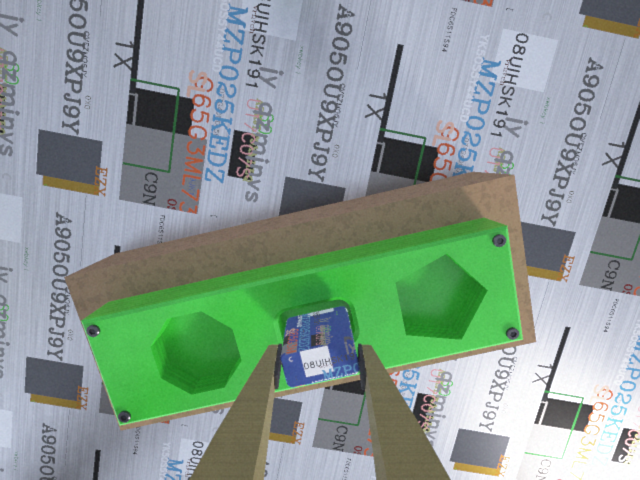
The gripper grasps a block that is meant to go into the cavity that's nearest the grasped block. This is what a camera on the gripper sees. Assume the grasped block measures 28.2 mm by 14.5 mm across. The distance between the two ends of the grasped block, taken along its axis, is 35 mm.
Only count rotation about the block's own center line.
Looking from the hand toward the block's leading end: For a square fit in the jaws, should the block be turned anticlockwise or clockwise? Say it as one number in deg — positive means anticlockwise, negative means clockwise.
-13
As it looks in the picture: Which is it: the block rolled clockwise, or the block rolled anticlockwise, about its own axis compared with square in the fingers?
anticlockwise
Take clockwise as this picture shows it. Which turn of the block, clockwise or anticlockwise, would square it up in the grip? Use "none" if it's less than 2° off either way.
clockwise
